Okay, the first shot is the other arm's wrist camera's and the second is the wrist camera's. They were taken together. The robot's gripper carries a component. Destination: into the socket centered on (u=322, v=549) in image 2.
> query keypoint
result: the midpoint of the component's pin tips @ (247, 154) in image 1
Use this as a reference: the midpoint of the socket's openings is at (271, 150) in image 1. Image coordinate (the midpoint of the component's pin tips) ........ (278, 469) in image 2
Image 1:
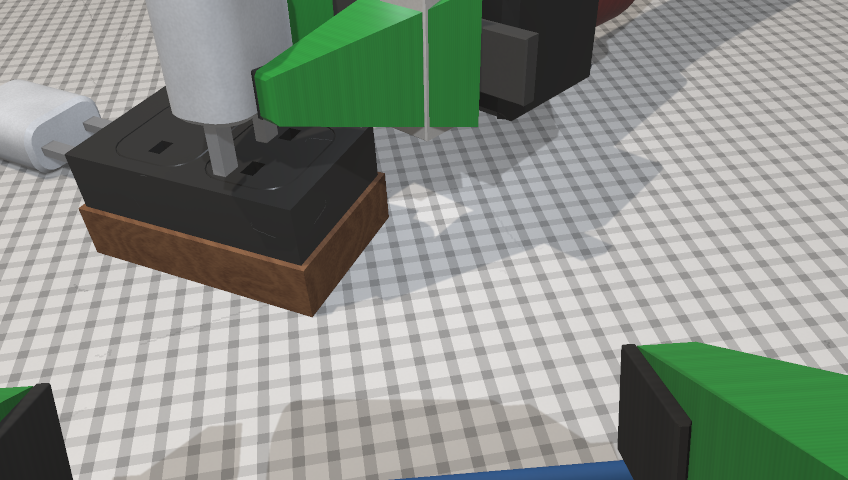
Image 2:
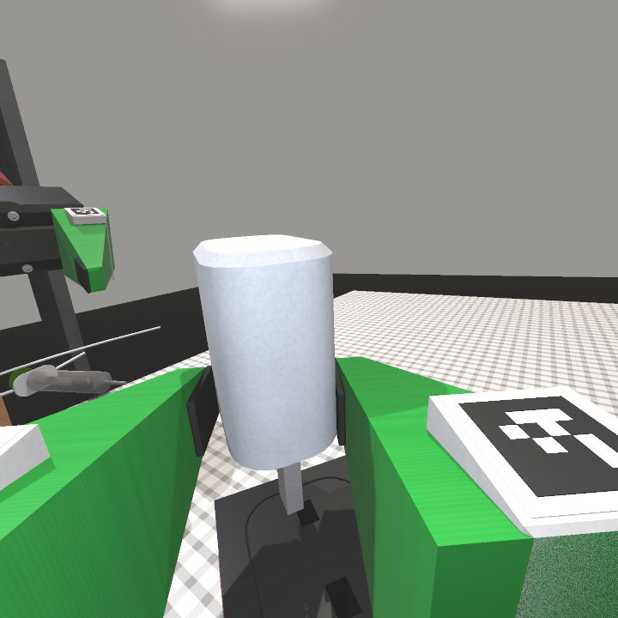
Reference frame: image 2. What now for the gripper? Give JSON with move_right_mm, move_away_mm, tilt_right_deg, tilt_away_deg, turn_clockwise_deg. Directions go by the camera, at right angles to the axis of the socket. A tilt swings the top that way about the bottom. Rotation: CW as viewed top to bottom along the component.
{"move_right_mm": 8.9, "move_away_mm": -16.0, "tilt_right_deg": -1, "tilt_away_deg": 4, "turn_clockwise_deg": 2}
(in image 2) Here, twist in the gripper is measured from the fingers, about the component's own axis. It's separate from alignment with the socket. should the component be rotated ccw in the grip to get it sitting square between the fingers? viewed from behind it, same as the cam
no
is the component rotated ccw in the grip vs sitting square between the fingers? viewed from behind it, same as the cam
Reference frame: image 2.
yes
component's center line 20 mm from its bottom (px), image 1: (236, 92)
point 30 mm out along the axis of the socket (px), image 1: (254, 65)
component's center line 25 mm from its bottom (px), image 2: (270, 391)
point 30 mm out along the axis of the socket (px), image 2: (312, 439)
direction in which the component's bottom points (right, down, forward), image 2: [0.05, 0.95, 0.31]
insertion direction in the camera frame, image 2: [0.08, 0.97, 0.24]
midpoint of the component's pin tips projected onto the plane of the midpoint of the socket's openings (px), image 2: (281, 500)
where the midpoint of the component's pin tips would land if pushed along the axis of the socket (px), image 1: (254, 182)
